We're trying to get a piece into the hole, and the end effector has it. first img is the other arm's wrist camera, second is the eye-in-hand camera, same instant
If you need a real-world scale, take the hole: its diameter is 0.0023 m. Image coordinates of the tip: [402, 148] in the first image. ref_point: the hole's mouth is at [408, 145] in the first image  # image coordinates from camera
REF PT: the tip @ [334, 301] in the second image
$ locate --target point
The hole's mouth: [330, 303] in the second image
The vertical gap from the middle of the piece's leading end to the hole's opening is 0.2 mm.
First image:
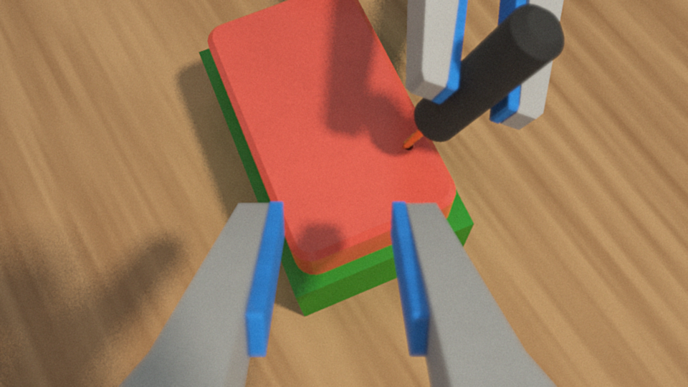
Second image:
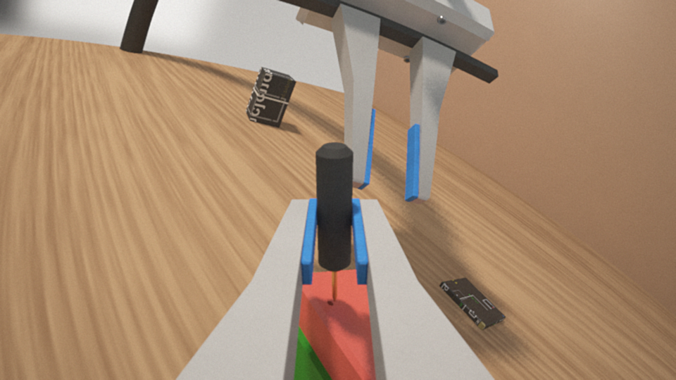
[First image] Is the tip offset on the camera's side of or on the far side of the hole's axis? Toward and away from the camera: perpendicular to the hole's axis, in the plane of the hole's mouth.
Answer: camera's side

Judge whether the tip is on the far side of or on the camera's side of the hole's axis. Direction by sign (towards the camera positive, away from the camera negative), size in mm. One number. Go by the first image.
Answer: 1.1

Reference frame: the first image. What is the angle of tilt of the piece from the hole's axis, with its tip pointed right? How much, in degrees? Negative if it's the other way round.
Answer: -22

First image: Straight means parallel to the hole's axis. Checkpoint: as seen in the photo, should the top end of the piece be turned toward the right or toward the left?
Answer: left

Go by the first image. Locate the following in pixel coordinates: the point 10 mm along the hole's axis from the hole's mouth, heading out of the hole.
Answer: [411, 126]

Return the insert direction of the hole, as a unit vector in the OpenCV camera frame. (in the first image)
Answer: [0.04, 0.37, 0.93]

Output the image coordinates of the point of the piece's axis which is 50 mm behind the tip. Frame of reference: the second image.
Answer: [334, 167]

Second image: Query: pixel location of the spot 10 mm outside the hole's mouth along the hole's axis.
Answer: [341, 282]

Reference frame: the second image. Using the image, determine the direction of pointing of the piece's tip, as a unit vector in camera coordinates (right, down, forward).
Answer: [0.00, 0.91, 0.42]

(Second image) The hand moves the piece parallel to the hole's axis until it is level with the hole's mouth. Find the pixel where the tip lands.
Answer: [334, 302]

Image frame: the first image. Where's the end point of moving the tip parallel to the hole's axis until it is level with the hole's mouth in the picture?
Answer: [402, 148]

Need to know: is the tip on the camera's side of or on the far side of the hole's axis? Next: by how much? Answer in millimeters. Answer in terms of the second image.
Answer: far side, 1.5 mm

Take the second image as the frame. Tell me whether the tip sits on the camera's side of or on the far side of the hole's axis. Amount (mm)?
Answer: far side, 1.5 mm

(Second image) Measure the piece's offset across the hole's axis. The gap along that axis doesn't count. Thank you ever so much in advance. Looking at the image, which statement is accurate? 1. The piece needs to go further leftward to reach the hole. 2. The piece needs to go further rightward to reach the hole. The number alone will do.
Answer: 1

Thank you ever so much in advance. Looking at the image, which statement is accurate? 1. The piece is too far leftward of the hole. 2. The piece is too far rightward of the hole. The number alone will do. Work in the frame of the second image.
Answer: 2

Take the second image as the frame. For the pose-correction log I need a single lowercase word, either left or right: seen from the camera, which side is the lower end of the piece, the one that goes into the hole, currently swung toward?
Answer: right
